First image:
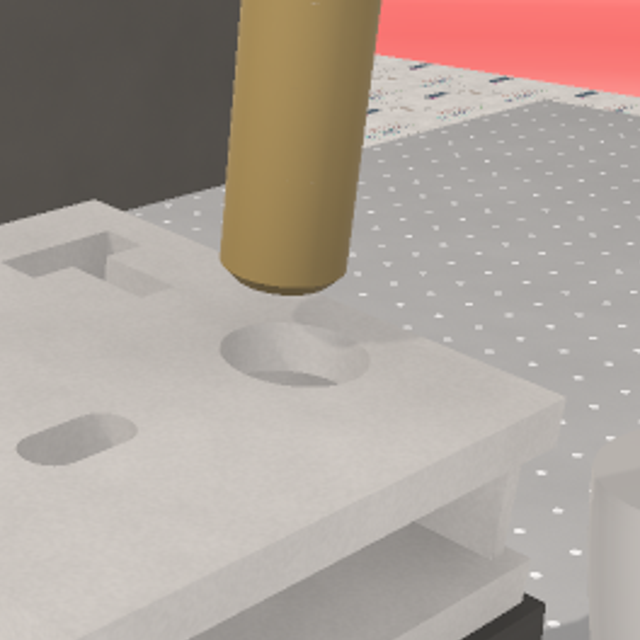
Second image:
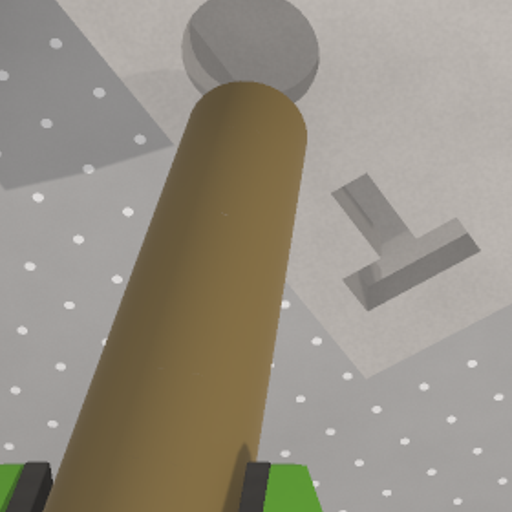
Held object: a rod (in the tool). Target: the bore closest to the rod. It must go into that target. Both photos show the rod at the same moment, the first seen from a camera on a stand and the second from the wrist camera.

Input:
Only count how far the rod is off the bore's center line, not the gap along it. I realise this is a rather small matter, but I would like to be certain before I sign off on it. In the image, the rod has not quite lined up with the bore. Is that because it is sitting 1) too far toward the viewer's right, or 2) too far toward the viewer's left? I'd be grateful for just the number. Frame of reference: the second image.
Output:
1
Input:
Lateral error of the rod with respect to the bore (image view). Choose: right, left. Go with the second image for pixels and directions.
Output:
Right
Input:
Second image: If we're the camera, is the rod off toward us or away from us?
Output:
away from us
